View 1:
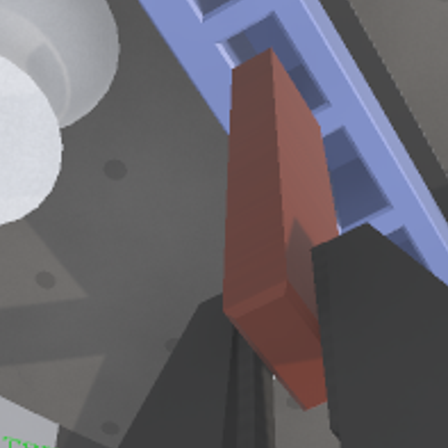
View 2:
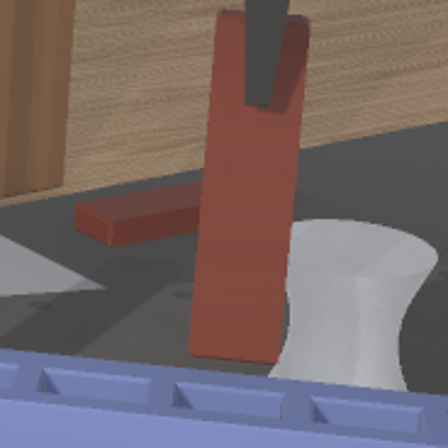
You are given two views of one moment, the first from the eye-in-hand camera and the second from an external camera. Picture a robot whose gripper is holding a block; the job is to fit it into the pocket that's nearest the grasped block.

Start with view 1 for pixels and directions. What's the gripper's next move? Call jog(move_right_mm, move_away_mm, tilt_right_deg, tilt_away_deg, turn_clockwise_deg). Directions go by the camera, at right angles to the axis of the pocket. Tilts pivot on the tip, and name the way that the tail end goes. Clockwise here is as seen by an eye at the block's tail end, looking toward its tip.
jog(-0.2, -0.1, 0, 0, 0)
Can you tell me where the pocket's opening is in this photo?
[274, 75]
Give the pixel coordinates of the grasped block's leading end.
[276, 95]
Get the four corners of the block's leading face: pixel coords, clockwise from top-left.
[239, 68], [269, 52], [312, 122], [284, 137]
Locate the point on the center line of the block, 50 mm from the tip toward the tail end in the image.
[288, 254]
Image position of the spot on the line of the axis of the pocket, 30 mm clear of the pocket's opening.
[279, 147]
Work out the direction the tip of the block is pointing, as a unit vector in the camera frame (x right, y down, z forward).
[-0.05, -0.38, 0.92]
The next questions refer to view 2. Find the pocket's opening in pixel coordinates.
[229, 399]
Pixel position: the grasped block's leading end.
[233, 355]
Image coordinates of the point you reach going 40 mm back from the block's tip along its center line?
[250, 164]
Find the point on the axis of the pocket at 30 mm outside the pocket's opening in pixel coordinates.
[242, 258]
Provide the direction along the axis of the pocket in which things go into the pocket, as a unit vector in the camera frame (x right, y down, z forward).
[-0.05, 0.96, 0.26]
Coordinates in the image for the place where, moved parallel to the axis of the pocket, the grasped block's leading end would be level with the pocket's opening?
[229, 400]
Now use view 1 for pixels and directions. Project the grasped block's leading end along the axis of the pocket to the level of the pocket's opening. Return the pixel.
[275, 75]
